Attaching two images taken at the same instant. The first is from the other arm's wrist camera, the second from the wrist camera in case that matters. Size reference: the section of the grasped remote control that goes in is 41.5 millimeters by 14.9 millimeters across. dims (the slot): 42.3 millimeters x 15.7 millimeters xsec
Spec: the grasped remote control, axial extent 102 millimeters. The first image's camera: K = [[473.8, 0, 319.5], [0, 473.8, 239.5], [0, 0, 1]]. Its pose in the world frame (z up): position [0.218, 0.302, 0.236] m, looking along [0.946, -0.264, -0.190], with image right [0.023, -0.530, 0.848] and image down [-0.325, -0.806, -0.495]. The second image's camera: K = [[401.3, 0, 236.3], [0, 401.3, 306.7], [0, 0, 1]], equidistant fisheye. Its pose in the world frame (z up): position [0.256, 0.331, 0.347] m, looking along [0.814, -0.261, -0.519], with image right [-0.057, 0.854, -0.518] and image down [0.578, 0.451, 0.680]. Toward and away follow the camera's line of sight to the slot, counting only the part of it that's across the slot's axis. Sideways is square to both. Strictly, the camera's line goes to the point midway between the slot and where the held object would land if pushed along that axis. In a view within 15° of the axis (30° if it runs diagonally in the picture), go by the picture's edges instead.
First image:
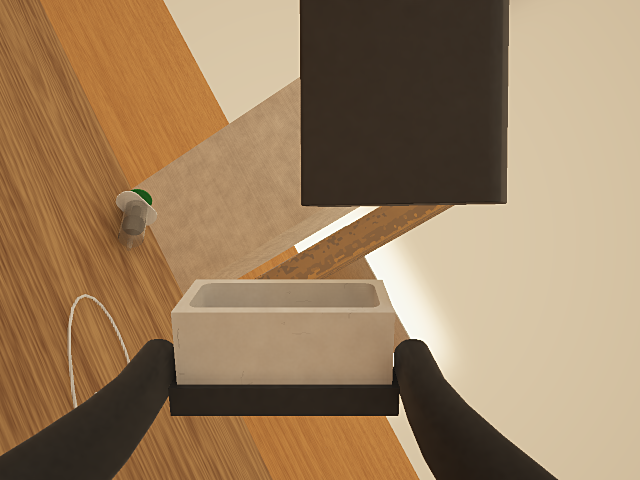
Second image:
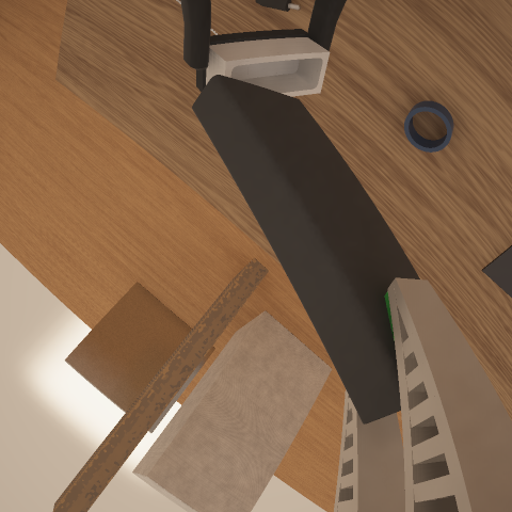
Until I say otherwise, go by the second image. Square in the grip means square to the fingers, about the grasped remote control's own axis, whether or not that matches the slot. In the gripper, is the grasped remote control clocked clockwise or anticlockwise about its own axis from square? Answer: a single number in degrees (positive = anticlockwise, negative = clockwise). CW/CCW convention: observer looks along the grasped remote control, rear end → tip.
-27
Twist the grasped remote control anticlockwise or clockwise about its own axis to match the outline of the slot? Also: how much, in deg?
Anticlockwise, 27°
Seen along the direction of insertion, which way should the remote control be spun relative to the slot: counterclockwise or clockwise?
It should be spun counterclockwise.
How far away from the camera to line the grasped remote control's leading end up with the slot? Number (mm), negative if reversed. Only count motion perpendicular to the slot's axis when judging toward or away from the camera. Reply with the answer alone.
20.8
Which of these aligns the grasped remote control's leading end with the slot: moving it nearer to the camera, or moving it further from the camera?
Further
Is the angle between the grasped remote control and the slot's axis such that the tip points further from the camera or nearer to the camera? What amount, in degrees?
Nearer, 9°
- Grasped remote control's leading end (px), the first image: (399, 205)
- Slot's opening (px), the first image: (286, 294)
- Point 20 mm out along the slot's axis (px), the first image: (284, 209)
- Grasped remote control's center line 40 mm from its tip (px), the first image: (400, 12)
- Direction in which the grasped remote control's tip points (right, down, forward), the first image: [0.01, 1.00, 0.05]
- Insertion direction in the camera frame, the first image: [0.00, 0.97, 0.25]
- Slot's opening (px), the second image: (278, 77)
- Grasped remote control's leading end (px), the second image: (250, 103)
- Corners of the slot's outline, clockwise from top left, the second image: (231, 66), (323, 57), (316, 88), (229, 101)
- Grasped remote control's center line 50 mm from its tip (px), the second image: (328, 221)
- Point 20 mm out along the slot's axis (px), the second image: (305, 101)
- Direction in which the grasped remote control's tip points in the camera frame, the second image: [-0.43, -0.87, 0.24]
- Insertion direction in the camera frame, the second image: [-0.45, -0.78, 0.43]
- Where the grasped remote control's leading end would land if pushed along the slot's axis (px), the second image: (222, 76)
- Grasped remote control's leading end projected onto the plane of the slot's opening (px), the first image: (395, 301)
